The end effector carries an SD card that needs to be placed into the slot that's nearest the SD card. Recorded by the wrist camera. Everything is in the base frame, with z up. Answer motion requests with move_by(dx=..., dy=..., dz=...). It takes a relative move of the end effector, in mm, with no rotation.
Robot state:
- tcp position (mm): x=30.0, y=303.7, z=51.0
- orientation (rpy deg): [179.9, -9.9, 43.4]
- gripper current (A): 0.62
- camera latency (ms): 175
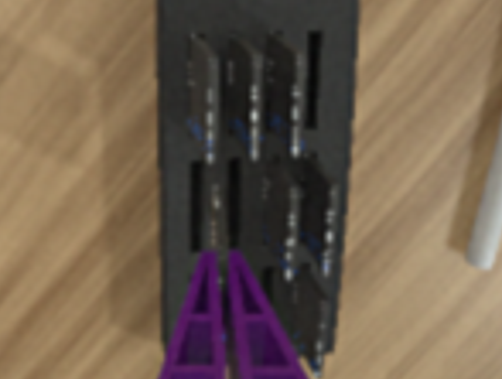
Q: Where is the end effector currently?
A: x=30.0, y=303.7, z=51.0
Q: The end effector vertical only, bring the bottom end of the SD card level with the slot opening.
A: move_by(dx=0.0, dy=0.0, dz=-13.9)
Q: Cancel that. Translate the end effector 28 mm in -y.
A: move_by(dx=0.0, dy=-28.0, dz=0.0)
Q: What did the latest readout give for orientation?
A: [179.9, -9.9, 43.4]
